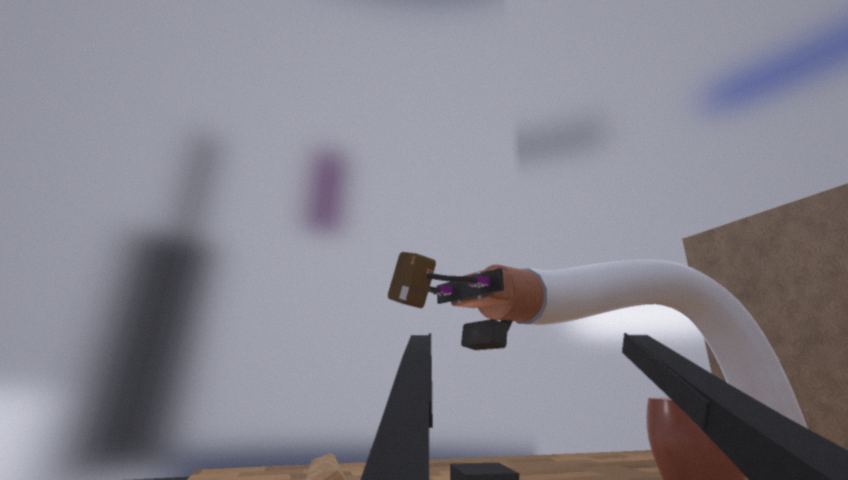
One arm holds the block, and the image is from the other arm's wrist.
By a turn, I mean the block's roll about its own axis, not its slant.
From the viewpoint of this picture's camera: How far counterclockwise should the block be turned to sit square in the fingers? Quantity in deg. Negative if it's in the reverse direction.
18
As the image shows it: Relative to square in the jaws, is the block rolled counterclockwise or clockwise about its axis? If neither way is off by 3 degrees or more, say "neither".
clockwise
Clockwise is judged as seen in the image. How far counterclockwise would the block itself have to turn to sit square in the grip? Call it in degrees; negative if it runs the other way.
18
